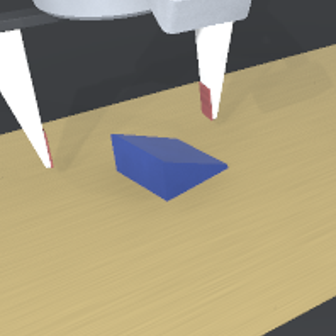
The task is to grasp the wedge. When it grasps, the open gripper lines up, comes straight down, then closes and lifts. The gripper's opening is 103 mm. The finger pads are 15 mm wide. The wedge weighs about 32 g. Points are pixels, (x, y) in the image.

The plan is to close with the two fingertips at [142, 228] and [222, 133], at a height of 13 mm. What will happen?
It slips out of the fingers as they lift.
